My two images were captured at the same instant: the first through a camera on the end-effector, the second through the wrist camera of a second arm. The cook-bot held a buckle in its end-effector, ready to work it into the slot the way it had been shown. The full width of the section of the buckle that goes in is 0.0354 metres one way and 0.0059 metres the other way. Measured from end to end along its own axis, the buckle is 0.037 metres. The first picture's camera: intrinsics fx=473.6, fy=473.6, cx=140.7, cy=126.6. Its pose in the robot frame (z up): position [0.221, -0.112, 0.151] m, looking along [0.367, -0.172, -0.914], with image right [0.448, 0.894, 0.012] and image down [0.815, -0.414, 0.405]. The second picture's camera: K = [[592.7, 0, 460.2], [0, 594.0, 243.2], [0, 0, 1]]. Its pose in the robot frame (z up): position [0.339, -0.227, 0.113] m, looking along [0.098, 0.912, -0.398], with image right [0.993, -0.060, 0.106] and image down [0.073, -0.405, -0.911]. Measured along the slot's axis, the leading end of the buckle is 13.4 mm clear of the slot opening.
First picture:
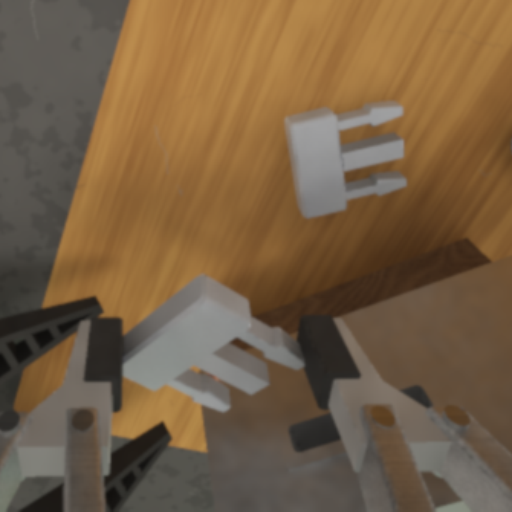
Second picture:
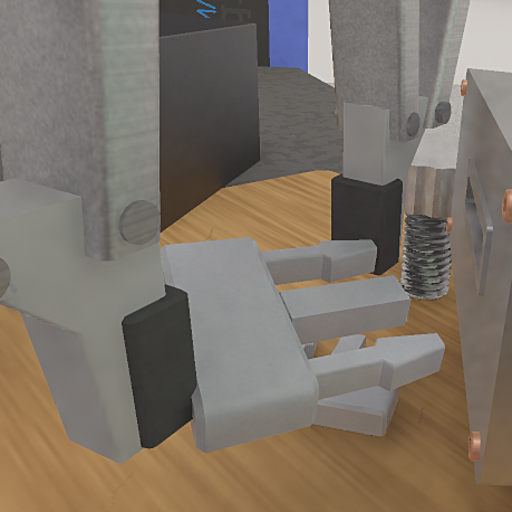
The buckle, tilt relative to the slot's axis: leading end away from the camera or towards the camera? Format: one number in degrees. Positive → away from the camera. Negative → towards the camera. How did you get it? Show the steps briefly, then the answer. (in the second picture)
If it were straight, the buckle would be seen about 90° from end-on
It's seen about 66° from end-on
Its tail end leans 90 - 66 = 24° towards the camera, so its leading end points away from the camera
Final answer: 24

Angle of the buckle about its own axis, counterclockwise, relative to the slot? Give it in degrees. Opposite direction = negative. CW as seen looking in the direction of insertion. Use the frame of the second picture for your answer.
-9

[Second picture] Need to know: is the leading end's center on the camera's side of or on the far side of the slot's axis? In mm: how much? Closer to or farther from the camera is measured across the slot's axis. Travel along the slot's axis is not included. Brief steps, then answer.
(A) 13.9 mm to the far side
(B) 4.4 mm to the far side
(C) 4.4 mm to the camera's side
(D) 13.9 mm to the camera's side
The second picture: leading end at (401, 299), slot at (472, 217)
The first picture: leading end at (260, 379), slot at (357, 418)
Let g be the gap along the axis, d the offset away from the second picture's camera, and s the offset downward in the second picture
s ≈ 16.6 mm
In the second picture it looks 11.5 mm out along the axis: 0.99 g + 0.11 d - 0.01 s = 11.5
In the first picture it looks -19.3 mm across the axis (right is positive): 0.92 d - 0.39 s = -19.3
Solving: g = 13.3 mm, d = -13.9 mm
Final answer: D

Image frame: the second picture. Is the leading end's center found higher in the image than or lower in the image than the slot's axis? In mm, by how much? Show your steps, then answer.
Leading end at (401, 299), slot at (472, 217)
Gap along the axis ≈ 13.4 mm
Pushed straight in, it lands at (475, 304)
Its miss has a component of 86.0 px down in the image
Scale that way ≈ 5.18 px/mm
Offset = 86.0 / 5.18 = 16.6 mm
Final answer: Lower, 16.6 mm

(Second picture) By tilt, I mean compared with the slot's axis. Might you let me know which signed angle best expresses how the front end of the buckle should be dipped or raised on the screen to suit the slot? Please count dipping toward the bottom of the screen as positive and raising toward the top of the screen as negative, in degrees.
+10°

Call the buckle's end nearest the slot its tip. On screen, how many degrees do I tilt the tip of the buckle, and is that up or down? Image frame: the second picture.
10°, down

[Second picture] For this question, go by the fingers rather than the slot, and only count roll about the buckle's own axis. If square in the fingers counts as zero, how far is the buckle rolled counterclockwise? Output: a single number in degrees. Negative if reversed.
-8
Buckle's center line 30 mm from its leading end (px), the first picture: (174, 334)
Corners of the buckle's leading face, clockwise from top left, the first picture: (220, 392), (301, 343), (306, 365), (222, 412)
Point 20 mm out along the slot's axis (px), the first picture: (334, 370)
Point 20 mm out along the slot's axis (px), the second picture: (374, 209)
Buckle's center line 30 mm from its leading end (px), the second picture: (224, 328)
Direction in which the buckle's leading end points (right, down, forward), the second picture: [0.86, -0.10, 0.51]
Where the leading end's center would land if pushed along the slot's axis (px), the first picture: (276, 408)
